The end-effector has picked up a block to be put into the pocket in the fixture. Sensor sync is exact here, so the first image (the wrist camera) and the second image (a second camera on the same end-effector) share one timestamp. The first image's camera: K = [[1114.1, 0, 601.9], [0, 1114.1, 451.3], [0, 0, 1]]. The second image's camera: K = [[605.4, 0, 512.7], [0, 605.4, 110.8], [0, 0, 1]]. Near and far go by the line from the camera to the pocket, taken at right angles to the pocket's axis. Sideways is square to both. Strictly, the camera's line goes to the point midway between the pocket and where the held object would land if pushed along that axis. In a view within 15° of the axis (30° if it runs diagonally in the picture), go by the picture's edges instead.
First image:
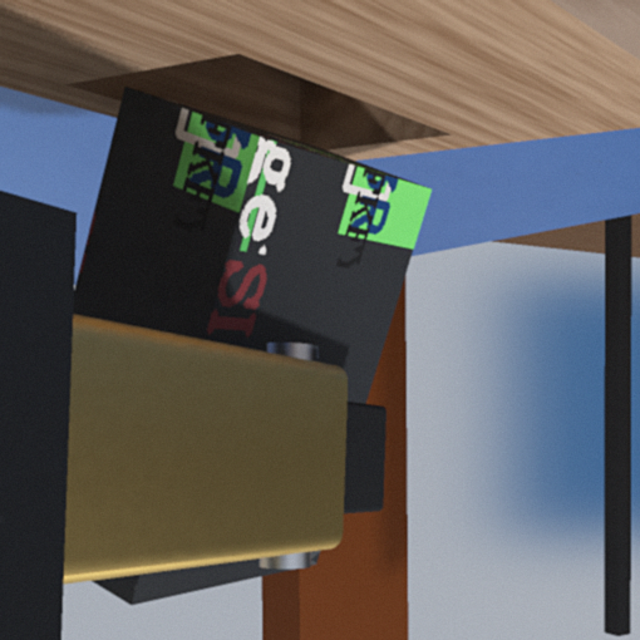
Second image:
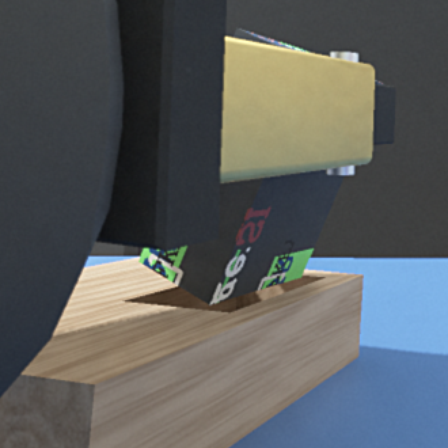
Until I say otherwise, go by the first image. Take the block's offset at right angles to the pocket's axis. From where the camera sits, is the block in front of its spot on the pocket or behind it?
in front
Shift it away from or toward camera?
Away
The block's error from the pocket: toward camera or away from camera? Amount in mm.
Toward camera, 1.6 mm.
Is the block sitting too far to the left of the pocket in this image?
No
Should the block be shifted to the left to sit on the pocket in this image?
Yes
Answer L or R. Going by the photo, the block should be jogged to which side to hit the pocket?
L
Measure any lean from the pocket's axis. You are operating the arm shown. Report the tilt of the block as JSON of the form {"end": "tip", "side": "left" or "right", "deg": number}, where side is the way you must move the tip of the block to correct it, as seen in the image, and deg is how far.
{"end": "tip", "side": "left", "deg": 16}
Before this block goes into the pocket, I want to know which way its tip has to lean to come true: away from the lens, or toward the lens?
Away from the lens
